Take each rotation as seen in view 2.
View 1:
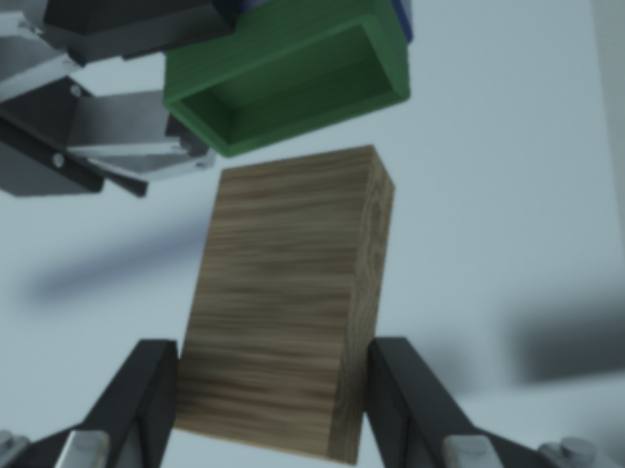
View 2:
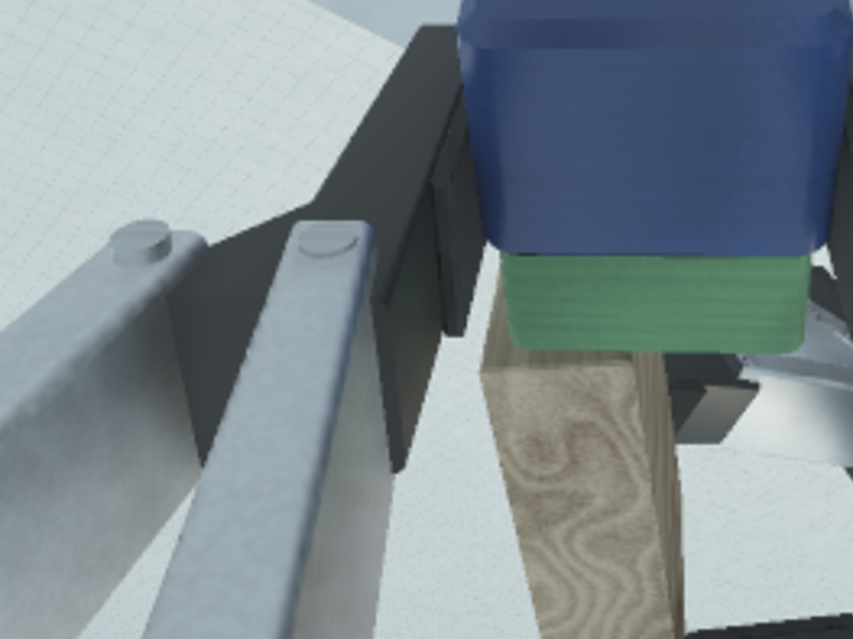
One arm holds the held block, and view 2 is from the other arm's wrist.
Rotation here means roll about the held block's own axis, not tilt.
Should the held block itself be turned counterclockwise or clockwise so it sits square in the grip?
Counterclockwise

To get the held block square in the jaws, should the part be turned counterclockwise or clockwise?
Counterclockwise
